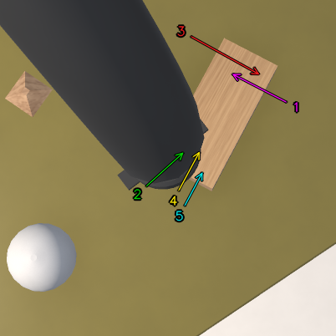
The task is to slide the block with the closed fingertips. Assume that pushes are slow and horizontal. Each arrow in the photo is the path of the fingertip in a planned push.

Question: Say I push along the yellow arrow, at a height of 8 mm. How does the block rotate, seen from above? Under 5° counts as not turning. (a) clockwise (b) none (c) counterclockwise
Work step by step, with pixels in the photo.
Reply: The push goes from (178, 190) to (199, 152).
In the photo, it goes mostly up.
The center of mass is at (218, 115).
The push's line passes through the center of mass.
Pushing up, through the center of mass, slides it with almost no turn.
Answer: b
